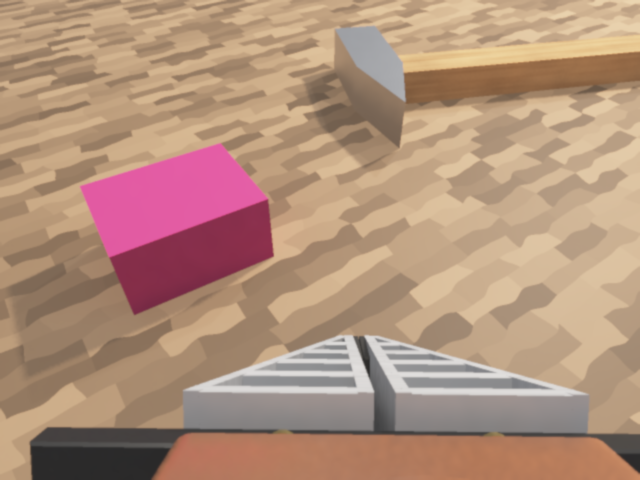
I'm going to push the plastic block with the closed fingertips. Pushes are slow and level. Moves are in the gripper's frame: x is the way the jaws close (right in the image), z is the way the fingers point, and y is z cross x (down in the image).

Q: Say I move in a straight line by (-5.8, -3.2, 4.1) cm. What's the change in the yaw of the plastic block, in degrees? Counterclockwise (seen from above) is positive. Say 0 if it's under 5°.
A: 0

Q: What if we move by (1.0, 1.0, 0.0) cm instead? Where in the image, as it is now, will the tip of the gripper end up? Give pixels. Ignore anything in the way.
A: (388, 384)
